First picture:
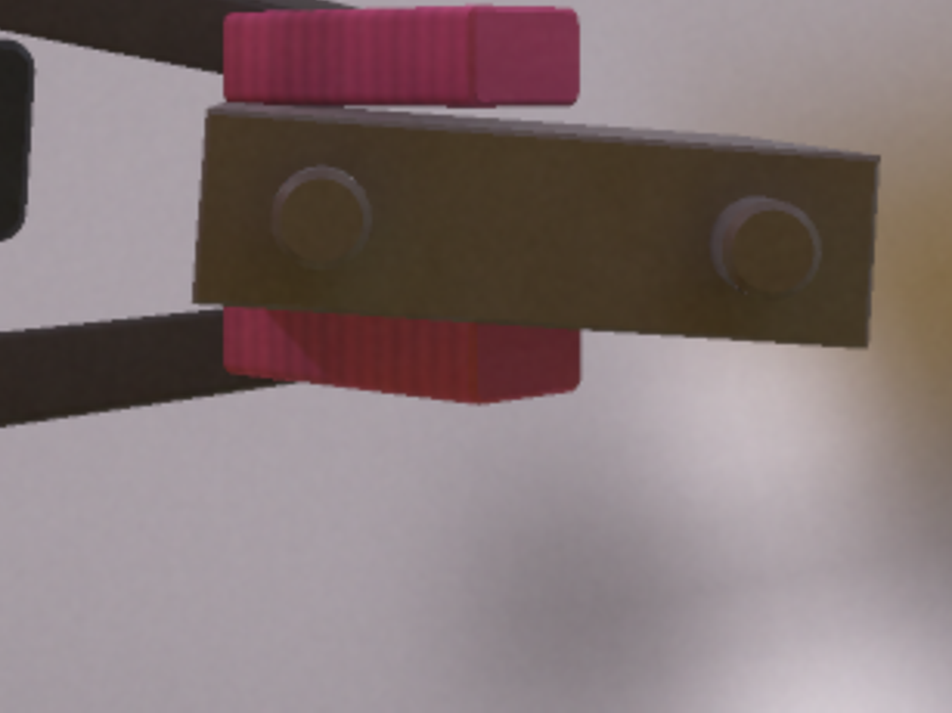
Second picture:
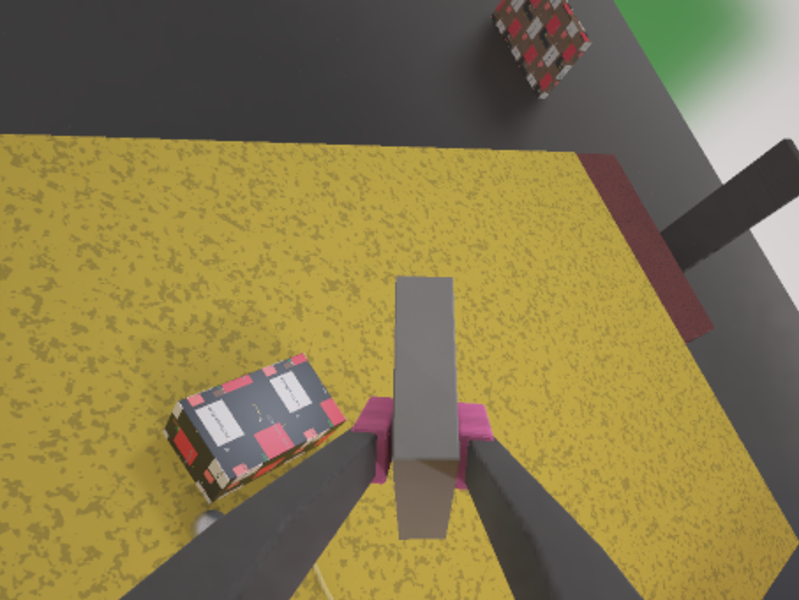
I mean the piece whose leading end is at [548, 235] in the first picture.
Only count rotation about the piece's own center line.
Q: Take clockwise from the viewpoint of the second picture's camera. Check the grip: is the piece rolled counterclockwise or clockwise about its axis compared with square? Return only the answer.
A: Counterclockwise
